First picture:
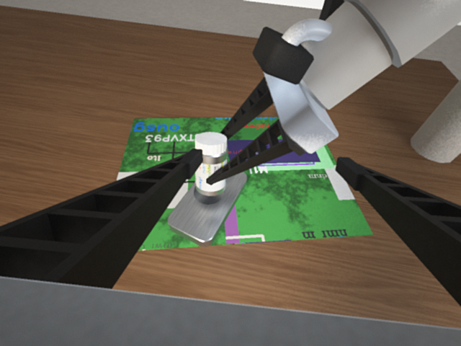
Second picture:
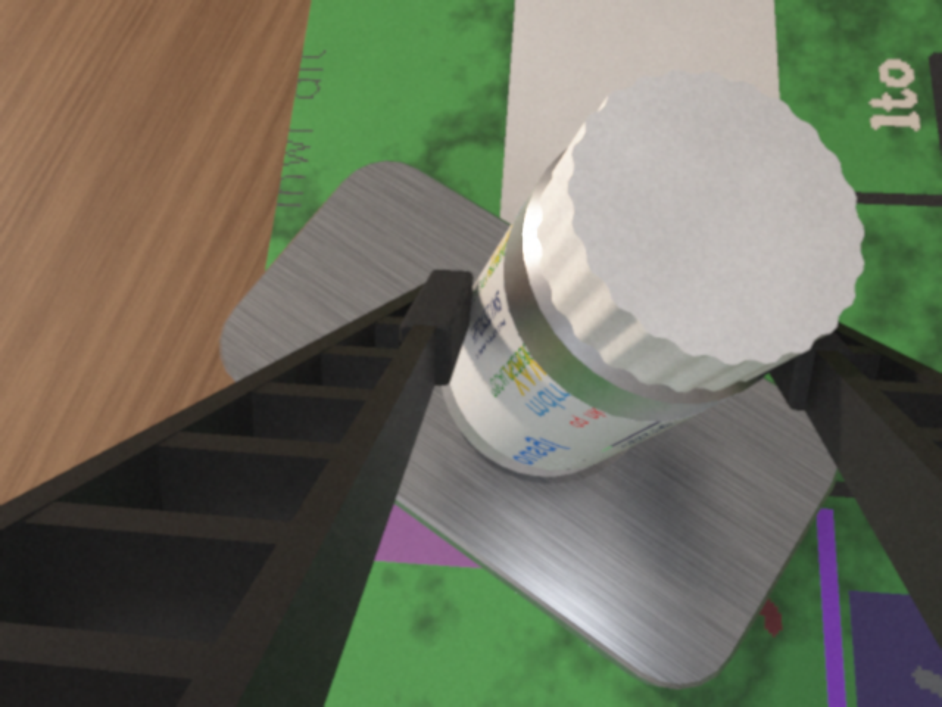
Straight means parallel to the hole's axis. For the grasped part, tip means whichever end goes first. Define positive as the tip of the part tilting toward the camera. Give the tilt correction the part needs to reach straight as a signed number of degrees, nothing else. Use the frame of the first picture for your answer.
-16
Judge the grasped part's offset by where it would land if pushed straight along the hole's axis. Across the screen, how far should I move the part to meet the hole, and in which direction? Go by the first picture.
3 mm to the left
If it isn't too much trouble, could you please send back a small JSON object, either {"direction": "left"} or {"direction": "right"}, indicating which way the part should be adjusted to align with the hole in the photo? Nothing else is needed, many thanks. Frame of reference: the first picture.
{"direction": "left"}
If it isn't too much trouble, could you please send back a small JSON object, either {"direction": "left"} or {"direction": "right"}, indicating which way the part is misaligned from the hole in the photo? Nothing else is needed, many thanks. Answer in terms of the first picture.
{"direction": "right"}
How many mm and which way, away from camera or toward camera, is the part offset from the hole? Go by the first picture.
2 mm toward the camera.
